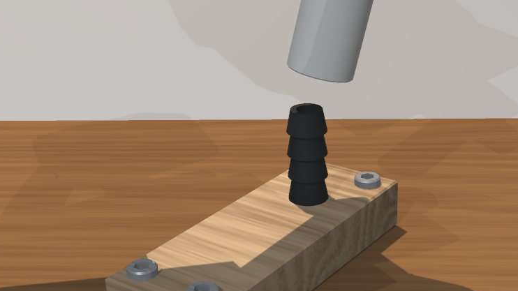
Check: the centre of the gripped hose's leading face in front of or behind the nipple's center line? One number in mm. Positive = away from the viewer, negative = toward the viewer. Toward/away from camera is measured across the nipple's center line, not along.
-5
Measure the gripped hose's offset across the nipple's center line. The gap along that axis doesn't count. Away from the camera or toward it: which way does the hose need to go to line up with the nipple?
away
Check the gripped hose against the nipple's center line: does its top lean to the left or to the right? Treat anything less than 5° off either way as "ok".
Right
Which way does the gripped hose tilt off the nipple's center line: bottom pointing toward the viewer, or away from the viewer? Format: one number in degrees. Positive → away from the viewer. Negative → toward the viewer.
-5.1
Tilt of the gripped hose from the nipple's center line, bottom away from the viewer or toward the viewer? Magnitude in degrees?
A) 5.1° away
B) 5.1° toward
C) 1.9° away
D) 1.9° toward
B
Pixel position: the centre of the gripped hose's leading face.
(319, 72)
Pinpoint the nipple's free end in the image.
(306, 108)
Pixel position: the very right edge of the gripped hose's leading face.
(352, 79)
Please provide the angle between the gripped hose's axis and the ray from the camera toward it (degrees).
77.4°
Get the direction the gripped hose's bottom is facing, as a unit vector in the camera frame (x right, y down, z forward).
[-0.22, 0.91, 0.36]
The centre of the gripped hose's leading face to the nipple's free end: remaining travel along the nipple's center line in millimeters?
10 mm
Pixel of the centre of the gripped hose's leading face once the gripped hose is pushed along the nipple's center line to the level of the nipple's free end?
(320, 115)
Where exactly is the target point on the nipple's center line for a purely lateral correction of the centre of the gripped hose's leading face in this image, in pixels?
(305, 66)
